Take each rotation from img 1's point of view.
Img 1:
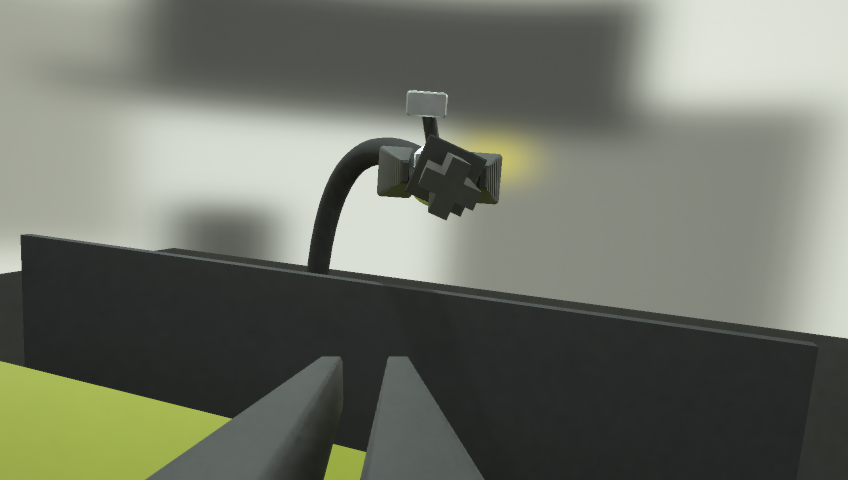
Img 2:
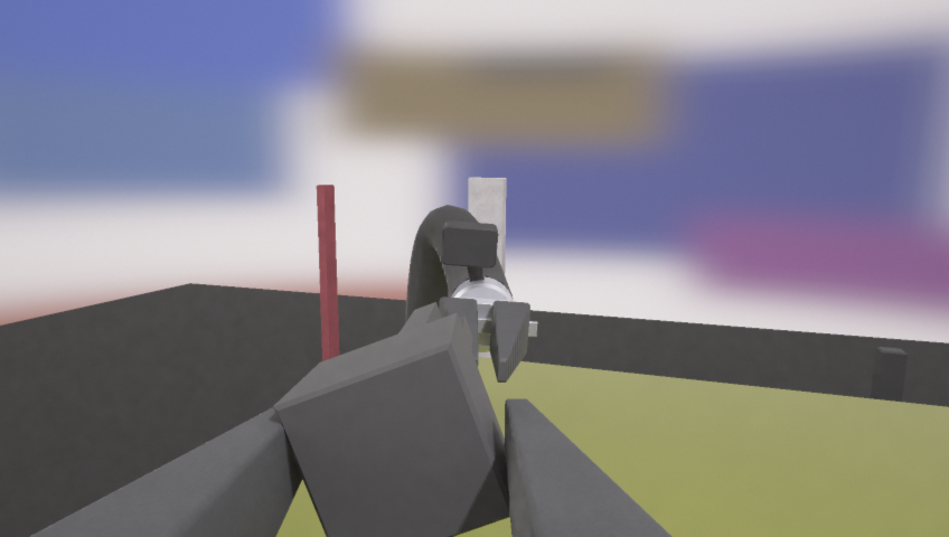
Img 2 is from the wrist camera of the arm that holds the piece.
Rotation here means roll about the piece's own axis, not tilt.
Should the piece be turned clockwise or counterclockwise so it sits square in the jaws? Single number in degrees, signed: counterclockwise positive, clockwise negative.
20
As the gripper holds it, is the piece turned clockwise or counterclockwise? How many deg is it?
clockwise, 20°
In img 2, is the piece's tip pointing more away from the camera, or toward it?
away
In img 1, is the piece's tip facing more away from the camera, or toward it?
toward
